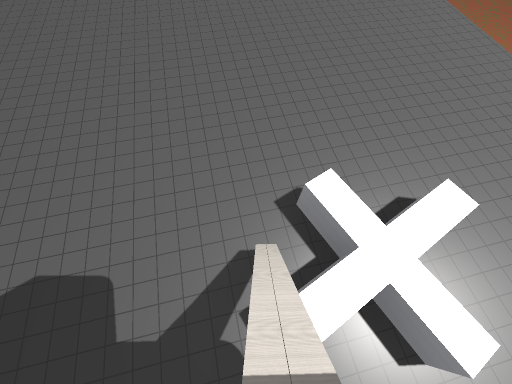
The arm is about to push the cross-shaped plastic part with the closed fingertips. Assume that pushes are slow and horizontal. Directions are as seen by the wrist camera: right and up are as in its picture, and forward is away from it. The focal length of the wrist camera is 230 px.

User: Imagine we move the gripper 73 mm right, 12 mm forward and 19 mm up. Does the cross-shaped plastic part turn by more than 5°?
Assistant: Yes

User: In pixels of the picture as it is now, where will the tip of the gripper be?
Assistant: (377, 213)

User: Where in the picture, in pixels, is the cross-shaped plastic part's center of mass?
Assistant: (374, 258)

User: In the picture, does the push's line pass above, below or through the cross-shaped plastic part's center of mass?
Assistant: Above it
